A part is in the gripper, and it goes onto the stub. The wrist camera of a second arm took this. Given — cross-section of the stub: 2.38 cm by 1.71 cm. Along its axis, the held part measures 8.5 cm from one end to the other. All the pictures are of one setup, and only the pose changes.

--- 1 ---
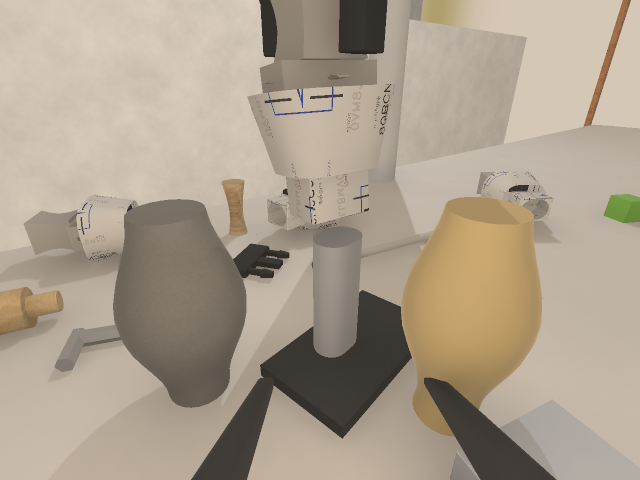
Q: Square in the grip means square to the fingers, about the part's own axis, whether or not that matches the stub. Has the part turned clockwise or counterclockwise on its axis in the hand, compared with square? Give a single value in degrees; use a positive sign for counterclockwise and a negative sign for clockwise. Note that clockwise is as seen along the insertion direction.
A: -18
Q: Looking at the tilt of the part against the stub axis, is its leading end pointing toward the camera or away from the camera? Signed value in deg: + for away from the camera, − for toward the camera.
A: -4
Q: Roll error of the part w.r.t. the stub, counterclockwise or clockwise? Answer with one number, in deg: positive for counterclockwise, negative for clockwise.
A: -18
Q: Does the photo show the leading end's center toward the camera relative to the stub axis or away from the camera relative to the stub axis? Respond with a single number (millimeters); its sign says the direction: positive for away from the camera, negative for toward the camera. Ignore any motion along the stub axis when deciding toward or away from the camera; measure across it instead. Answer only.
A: 4
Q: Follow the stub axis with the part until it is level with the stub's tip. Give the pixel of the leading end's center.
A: (328, 232)
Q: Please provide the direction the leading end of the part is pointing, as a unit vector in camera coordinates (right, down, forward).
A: [0.08, 0.93, 0.36]

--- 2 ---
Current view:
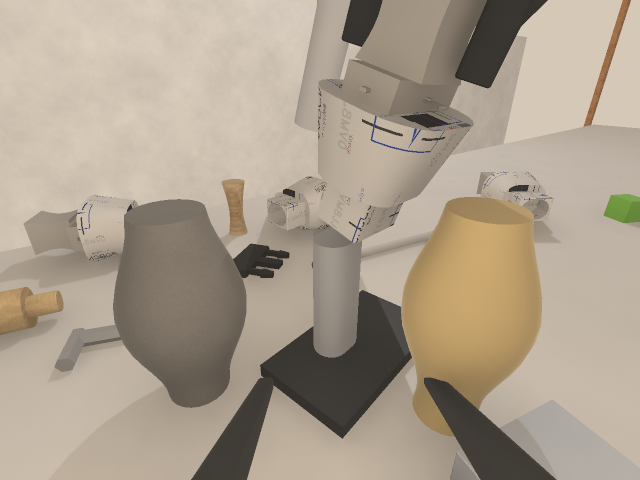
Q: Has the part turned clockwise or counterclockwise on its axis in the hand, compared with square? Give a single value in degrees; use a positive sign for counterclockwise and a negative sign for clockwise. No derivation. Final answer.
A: -19
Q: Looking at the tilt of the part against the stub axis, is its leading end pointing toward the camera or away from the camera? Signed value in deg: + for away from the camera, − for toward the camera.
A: 10
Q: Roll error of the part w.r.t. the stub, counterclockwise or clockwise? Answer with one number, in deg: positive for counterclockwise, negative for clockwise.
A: -2
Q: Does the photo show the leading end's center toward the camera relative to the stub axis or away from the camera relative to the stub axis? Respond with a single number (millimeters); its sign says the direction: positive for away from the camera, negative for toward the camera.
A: -2
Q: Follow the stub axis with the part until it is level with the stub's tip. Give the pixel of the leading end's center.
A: (355, 239)
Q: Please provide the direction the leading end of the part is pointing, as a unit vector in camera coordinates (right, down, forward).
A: [-0.23, 0.79, 0.57]

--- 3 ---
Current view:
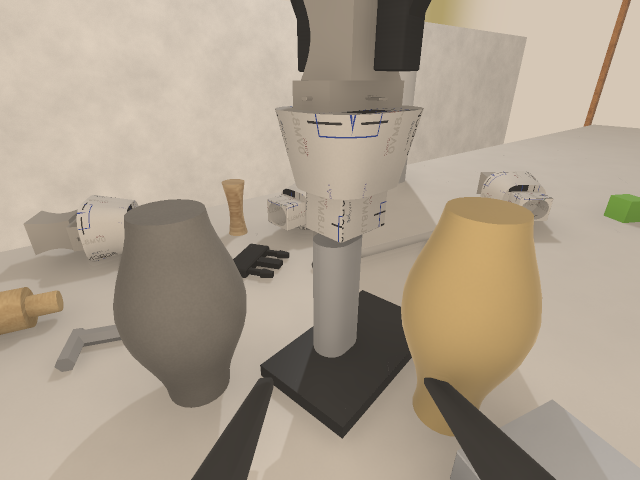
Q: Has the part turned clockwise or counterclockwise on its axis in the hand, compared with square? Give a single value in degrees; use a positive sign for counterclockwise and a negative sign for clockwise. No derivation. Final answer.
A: -6
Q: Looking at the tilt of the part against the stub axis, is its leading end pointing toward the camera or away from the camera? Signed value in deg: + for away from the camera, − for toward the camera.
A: 0
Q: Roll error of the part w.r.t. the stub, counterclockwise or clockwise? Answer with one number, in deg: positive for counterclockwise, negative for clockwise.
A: -6
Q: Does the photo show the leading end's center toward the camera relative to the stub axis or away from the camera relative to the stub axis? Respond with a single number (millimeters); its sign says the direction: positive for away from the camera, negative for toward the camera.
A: 3
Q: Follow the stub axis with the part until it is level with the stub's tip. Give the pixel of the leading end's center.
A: (345, 233)
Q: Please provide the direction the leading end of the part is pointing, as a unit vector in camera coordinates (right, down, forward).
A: [0.00, 0.91, 0.42]

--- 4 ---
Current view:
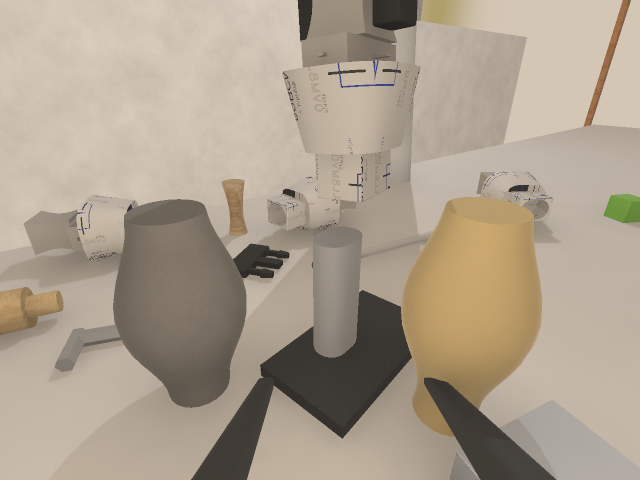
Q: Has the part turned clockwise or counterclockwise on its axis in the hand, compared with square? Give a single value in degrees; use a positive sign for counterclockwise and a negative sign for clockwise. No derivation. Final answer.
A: 7
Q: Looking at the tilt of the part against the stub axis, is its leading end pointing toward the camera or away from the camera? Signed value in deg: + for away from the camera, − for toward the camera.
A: -4
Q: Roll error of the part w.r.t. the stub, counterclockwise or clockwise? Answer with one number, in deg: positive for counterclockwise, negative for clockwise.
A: 7
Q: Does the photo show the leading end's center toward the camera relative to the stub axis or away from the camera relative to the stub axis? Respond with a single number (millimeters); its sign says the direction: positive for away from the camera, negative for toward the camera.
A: 10
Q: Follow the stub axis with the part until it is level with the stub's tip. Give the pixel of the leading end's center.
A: (353, 227)
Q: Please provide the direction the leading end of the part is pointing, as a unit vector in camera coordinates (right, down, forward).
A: [0.05, 0.93, 0.35]

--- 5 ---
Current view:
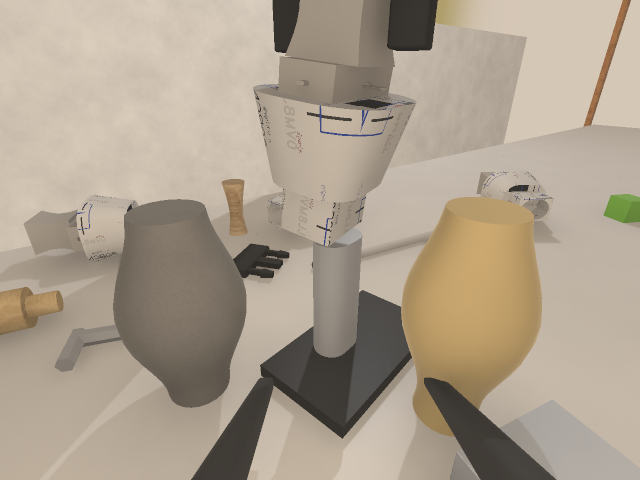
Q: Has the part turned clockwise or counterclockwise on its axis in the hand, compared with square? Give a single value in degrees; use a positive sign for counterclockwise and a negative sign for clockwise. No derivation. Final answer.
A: -7
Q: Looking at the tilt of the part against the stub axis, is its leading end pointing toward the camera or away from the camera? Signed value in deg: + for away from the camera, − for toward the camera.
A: 5
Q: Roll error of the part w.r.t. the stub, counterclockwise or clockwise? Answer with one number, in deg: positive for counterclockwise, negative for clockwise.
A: 9
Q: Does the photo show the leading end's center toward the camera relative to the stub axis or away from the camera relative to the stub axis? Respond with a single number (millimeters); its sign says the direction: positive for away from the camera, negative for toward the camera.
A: -9
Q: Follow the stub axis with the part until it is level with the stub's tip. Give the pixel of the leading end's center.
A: (322, 245)
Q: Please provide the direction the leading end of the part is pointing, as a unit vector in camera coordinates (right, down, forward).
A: [-0.10, 0.86, 0.50]

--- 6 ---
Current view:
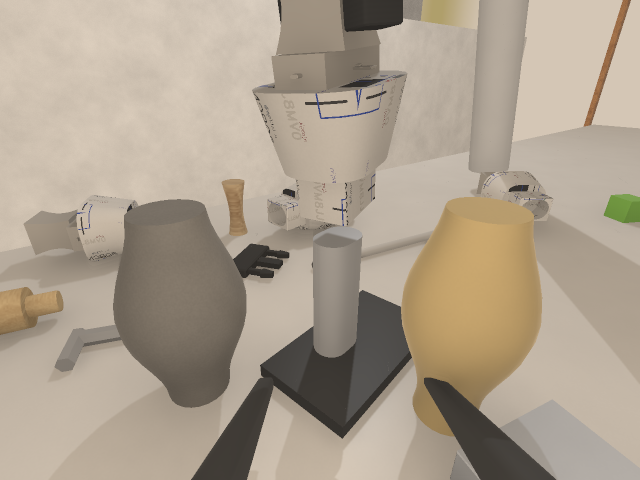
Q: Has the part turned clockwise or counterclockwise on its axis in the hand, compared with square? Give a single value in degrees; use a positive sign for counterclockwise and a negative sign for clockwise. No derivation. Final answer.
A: 29
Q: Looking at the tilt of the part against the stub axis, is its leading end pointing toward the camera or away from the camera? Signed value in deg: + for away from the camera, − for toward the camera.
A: 6
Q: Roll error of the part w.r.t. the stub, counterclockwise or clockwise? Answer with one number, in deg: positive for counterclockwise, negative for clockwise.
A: 10
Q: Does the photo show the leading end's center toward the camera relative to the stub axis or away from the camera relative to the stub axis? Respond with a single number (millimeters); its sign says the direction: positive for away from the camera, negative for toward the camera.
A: 0
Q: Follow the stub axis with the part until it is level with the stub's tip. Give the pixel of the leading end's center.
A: (338, 236)
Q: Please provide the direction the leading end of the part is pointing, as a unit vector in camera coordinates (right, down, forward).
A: [0.08, 0.86, 0.51]
